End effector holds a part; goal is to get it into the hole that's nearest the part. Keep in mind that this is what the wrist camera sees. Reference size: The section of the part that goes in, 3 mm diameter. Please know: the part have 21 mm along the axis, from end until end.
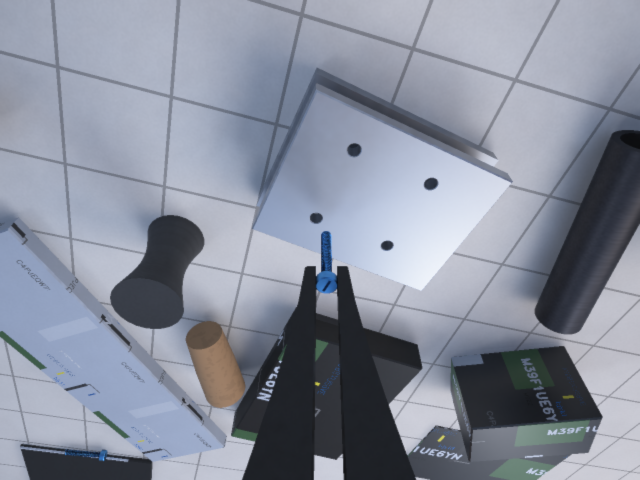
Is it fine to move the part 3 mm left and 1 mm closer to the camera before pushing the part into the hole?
Yes. It's already straight, so go ahead.
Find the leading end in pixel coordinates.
(326, 234)
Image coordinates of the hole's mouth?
(316, 218)
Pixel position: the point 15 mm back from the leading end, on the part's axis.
(326, 269)
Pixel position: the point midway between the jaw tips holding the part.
(326, 275)
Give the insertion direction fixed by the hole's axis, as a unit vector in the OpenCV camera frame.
[0.00, -0.61, 0.80]
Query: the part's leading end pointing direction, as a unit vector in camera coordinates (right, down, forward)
[0.00, -0.61, 0.79]
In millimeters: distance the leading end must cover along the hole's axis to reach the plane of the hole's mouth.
6 mm
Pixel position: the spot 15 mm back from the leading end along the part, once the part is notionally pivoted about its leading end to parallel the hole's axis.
(326, 269)
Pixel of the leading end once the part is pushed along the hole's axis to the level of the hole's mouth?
(325, 222)
